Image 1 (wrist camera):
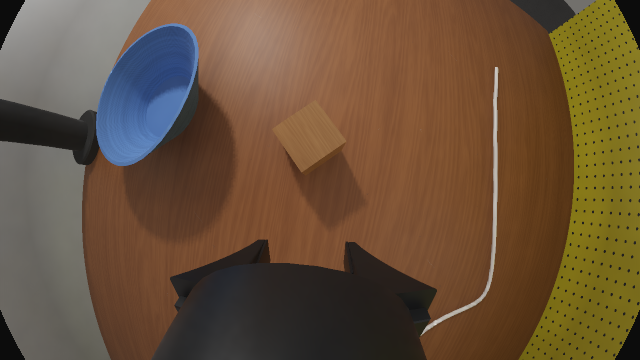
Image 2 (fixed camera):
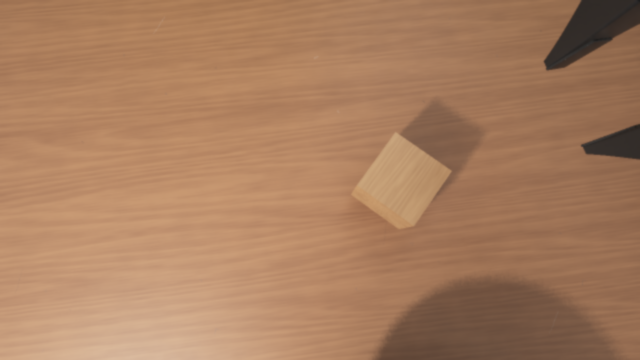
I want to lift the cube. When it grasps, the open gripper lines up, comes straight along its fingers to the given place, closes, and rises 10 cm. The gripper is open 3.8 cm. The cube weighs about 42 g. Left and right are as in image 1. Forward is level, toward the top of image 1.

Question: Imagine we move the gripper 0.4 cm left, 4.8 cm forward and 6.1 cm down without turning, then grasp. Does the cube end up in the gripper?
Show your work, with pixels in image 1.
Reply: Open fingertips: [282, 167] and [331, 167]
Their height above the table: 3.4 cm
Way in: clear.
The fingers overlap it by 0.8 cm from their tips.
They meet a corner or a slope.
That's too steep for friction to hold.
Answer: No.

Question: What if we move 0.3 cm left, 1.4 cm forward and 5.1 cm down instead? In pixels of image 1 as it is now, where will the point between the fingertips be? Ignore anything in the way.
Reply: [307, 212]

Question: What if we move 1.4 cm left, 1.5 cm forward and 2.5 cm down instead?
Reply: [286, 216]
